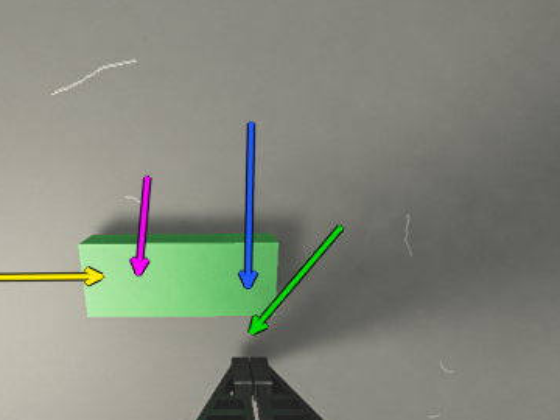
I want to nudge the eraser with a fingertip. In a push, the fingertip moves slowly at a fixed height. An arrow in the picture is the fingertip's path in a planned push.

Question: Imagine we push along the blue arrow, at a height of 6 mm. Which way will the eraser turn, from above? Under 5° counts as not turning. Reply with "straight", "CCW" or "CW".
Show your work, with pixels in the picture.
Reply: The push goes from [251, 124] to [247, 285].
In the picture, it goes mostly down.
The center of mass is at [181, 274].
The push's line passes right of the center of mass.
Pushing down, right of the center of mass, turns it clockwise.
Answer: CW
